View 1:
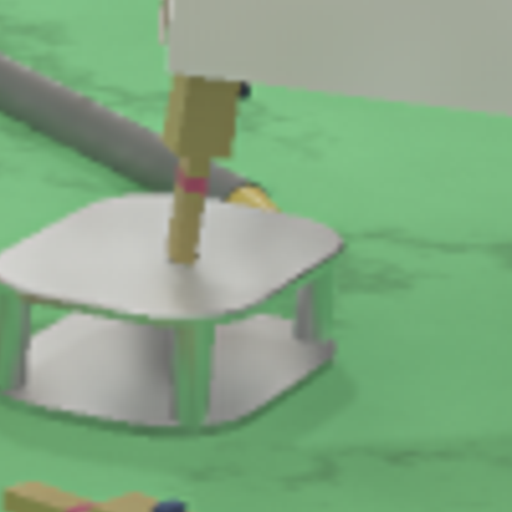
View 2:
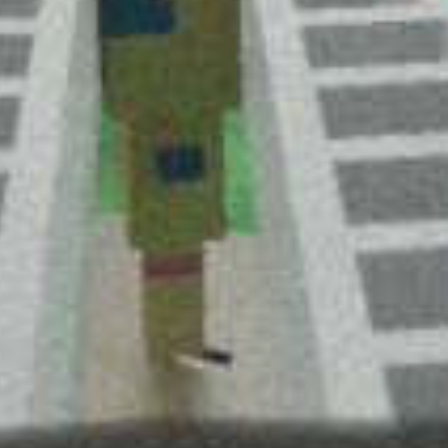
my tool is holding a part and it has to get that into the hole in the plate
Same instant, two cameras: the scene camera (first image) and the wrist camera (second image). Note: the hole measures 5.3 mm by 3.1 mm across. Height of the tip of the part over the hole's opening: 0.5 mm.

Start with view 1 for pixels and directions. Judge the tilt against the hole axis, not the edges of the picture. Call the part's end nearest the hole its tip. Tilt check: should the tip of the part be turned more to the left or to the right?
right

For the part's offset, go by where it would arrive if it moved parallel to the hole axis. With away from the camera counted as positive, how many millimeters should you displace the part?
2.4 mm

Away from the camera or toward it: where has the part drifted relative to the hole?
Toward it

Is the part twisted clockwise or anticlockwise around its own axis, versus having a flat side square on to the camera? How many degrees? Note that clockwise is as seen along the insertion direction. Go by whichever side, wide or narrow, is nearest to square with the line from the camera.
Can't tell exactly from this view: somewhere between 29.0 degrees clockwise and 31.0 degrees anticlockwise. A closer look or another angle would help.

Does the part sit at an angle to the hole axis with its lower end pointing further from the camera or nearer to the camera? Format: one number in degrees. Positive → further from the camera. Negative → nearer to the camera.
-1.7

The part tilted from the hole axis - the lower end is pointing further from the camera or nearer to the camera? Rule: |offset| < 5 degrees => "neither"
neither

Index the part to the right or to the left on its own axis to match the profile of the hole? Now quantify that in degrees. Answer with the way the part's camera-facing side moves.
Can't tell exactly from this view: somewhere between 58.0 degrees left and 29.0 degrees left. I'd look again from closer, or from another side.

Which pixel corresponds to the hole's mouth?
[184, 258]

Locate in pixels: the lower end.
[180, 259]

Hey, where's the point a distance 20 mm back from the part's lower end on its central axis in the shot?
[202, 107]

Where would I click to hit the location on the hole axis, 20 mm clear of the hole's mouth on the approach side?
[194, 107]

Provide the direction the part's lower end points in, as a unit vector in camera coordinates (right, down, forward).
[-0.15, 0.95, 0.26]

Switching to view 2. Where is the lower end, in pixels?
[173, 349]

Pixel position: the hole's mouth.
[201, 357]

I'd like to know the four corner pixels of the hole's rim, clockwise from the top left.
[181, 340], [236, 354], [221, 374], [165, 359]

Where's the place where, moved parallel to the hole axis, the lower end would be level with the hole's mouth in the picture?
[173, 353]

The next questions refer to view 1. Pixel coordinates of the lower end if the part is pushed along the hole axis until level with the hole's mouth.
[180, 263]

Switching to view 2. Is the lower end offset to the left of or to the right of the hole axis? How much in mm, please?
left, 2.3 mm

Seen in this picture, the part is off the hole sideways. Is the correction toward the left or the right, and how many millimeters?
Toward the right, 2.3 mm
